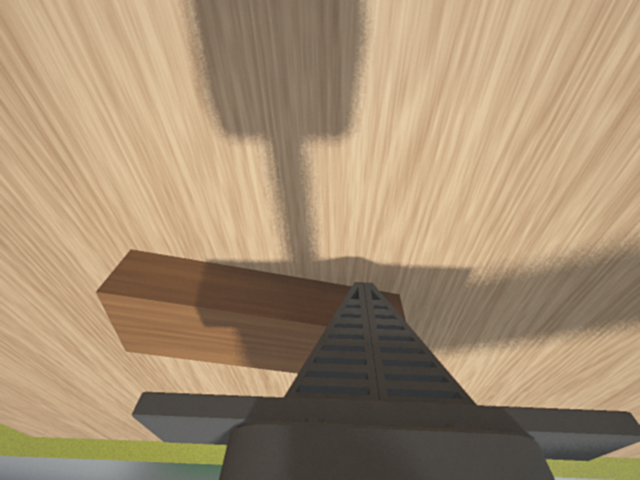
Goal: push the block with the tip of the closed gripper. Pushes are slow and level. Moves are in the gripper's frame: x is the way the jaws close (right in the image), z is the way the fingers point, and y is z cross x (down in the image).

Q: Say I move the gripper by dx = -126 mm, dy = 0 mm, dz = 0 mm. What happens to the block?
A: It slides along with almost no turn.

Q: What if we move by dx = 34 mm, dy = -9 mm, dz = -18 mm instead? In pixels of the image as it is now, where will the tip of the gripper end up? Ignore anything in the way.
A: (472, 318)

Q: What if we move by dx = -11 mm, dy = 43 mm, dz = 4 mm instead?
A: (332, 336)

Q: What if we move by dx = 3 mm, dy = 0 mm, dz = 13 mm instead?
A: (365, 266)

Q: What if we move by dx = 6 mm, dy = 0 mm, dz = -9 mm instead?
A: (381, 307)
